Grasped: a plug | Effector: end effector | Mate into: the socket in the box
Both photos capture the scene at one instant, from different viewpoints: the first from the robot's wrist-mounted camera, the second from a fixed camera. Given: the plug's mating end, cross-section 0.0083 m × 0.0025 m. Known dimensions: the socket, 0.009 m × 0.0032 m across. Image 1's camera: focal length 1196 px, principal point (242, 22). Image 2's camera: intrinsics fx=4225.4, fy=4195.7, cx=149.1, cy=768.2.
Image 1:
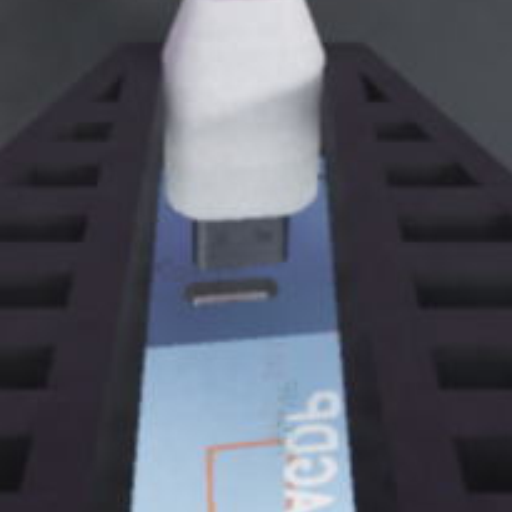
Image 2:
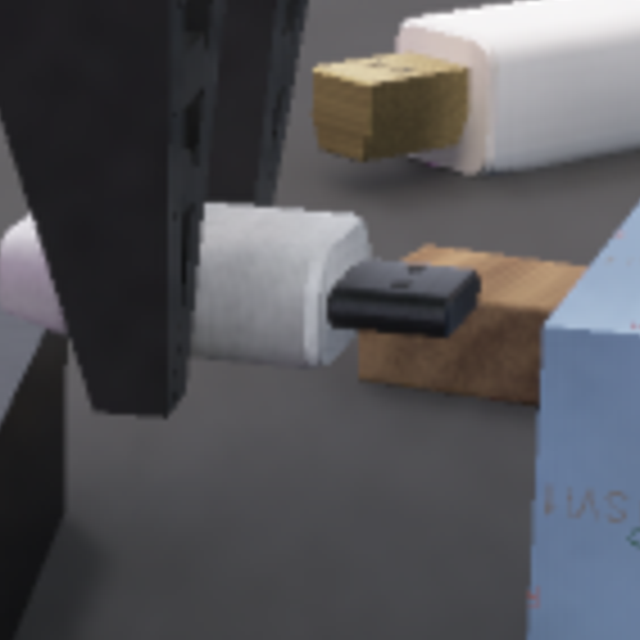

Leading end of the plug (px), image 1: (240, 259)
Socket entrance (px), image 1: (231, 290)
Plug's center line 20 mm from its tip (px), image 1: (243, 56)
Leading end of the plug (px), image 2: (465, 303)
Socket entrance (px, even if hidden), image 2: (579, 386)
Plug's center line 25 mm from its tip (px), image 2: (39, 264)
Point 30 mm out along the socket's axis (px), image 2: (65, 337)
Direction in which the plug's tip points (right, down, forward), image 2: [0.96, 0.12, -0.26]
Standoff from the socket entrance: 0.68 cm
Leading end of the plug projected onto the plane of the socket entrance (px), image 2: (584, 314)
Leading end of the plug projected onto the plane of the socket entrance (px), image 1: (240, 320)

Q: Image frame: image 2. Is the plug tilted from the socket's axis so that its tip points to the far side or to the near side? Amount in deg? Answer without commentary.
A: Near side, 1°

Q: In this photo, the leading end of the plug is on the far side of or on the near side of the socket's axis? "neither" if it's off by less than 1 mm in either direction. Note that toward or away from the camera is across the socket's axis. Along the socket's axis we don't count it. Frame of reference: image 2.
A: neither

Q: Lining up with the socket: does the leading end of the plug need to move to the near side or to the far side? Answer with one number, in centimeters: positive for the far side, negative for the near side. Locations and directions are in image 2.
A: 0.08

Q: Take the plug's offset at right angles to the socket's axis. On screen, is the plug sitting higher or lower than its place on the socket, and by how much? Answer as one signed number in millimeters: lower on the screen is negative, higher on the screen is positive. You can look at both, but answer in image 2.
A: +4.0 mm

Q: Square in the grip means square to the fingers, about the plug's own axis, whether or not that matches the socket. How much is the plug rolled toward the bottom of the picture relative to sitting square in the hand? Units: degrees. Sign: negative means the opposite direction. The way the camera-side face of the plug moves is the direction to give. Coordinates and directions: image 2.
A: -7
